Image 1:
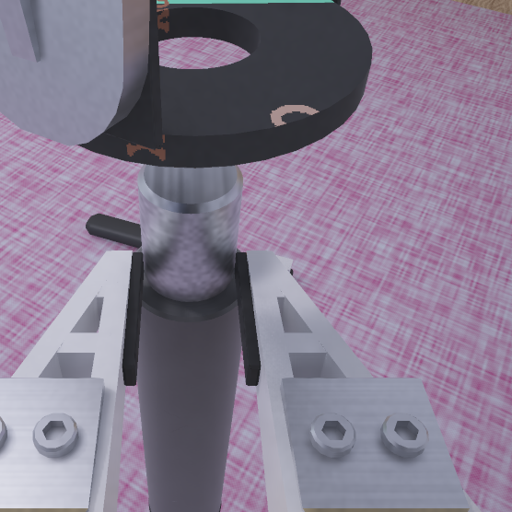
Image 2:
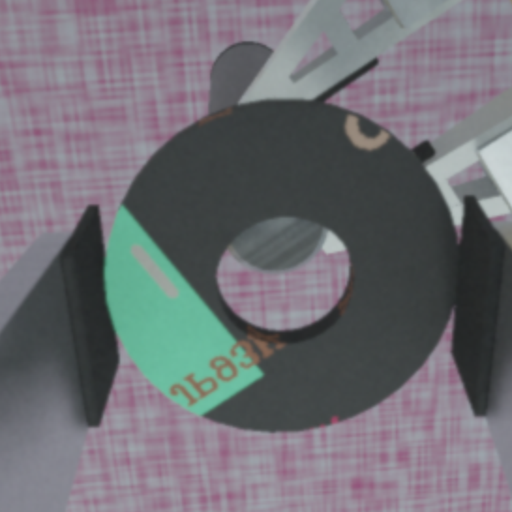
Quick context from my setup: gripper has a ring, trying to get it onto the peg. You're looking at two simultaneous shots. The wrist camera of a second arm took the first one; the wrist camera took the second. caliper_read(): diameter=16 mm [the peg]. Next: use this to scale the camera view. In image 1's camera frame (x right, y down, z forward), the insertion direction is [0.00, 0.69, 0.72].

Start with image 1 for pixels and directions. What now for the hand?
It's lined up and straight, so slide it straight on.
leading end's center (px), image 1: (192, 66)
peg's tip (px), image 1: (190, 173)
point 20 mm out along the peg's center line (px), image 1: (192, 45)
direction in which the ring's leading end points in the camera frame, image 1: [0.01, 0.69, 0.72]
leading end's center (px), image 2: (283, 270)
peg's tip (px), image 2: (275, 226)
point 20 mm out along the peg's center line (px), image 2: (284, 279)
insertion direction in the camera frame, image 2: [-0.08, -0.40, 0.91]
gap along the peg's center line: 17.1 mm
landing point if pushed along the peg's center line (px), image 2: (275, 226)
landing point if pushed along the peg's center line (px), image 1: (190, 173)
